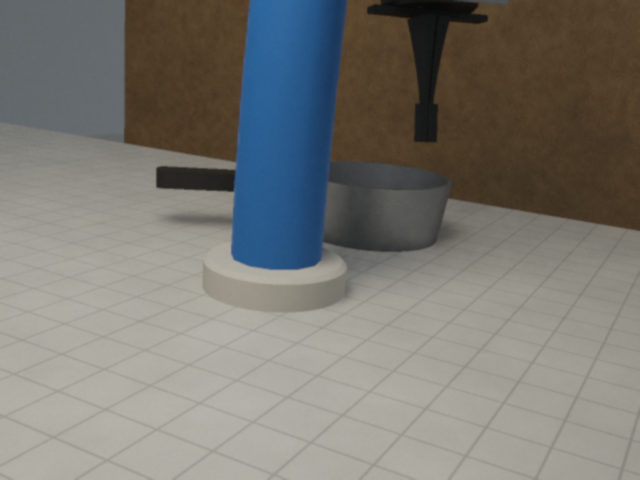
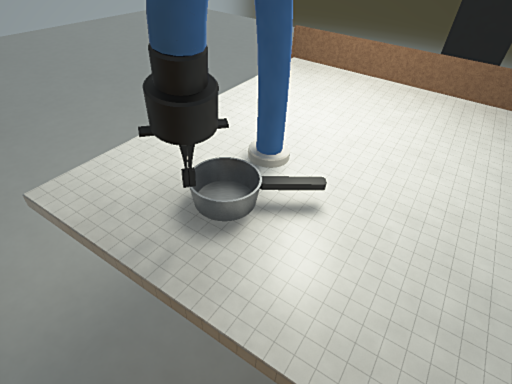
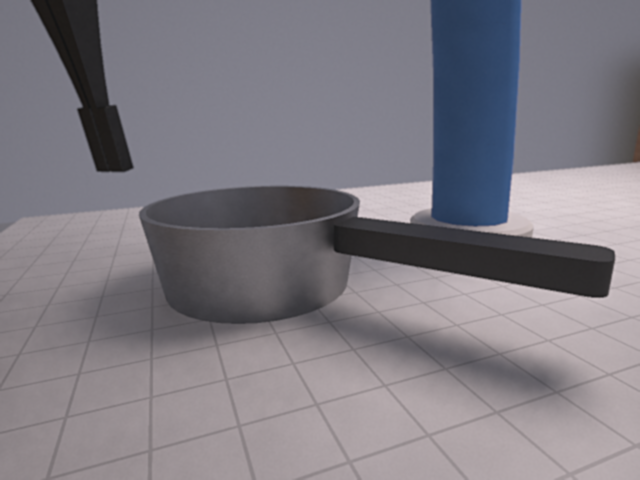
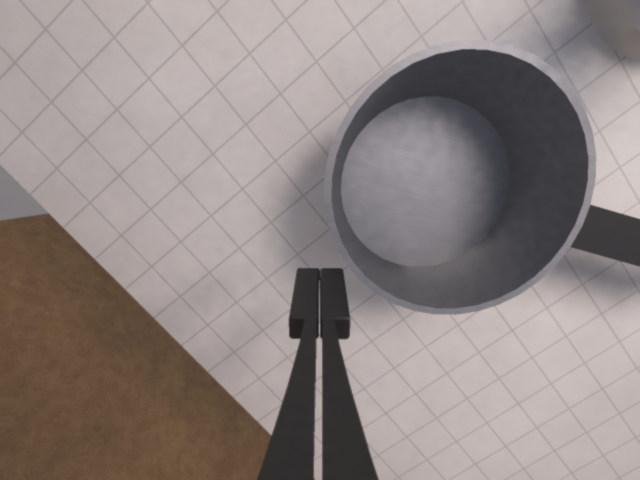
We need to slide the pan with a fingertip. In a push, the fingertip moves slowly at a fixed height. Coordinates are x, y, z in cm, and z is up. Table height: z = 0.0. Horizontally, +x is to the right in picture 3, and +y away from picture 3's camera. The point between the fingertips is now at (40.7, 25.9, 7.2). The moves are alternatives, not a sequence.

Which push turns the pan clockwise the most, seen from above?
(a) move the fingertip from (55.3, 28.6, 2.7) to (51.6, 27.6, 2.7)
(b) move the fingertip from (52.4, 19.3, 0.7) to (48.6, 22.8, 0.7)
(b)

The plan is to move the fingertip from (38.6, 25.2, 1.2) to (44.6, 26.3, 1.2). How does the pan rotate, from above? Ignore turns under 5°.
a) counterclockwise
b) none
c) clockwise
b

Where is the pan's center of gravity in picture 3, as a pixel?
(268, 254)

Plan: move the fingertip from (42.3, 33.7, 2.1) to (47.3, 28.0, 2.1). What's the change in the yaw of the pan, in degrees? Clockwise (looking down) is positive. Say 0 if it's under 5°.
0

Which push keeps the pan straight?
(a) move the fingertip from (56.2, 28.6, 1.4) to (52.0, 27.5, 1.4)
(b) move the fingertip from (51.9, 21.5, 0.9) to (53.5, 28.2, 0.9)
(a)

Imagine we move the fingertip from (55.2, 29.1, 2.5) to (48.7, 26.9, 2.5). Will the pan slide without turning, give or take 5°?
Yes.
